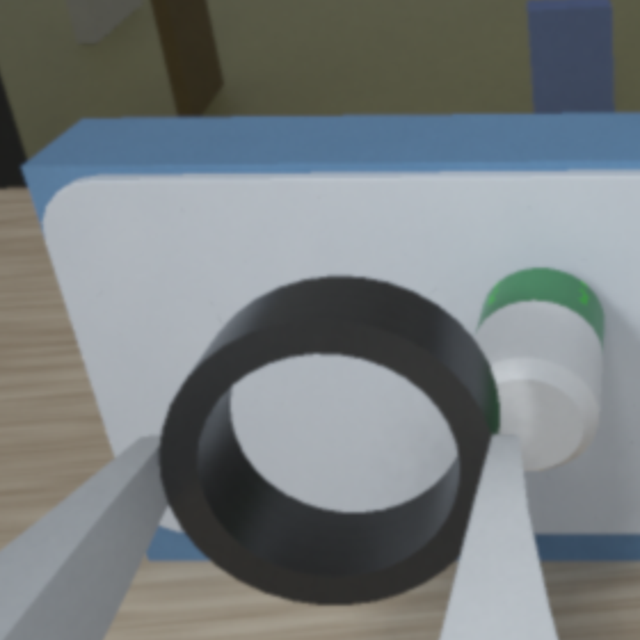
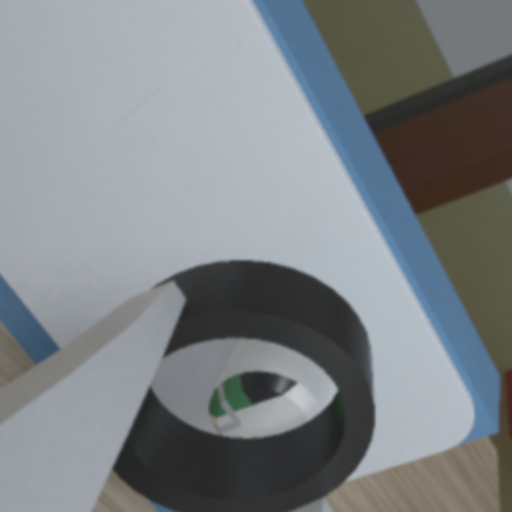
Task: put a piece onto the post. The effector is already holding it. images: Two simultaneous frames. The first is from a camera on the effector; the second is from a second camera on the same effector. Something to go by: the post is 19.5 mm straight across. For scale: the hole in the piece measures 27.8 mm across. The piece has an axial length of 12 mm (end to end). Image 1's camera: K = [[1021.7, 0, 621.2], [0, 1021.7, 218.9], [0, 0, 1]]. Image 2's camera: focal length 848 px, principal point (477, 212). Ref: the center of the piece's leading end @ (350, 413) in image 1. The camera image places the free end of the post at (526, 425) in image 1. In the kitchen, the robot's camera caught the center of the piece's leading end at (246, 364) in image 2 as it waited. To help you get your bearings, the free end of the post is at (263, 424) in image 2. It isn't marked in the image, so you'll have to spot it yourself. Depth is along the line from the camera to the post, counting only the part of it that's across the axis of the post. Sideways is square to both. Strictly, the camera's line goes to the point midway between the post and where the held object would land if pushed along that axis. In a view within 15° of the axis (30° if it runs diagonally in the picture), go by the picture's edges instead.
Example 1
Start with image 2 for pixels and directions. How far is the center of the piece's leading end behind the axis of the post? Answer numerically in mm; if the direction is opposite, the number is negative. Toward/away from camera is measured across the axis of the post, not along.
-22
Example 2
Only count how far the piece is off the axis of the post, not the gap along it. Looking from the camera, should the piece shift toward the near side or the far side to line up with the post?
Far side
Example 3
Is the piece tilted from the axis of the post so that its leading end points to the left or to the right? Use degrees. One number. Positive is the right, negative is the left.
-10
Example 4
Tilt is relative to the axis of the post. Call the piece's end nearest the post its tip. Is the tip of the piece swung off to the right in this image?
No.
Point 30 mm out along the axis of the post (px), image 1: (498, 602)
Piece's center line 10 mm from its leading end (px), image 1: (334, 458)
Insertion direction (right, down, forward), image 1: [0.02, -0.47, 0.88]
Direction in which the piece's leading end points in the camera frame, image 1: [-0.07, -0.33, 0.94]
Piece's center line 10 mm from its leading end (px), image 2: (239, 412)
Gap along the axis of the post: 13 mm
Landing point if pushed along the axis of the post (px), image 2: (268, 315)
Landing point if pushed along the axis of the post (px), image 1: (374, 352)
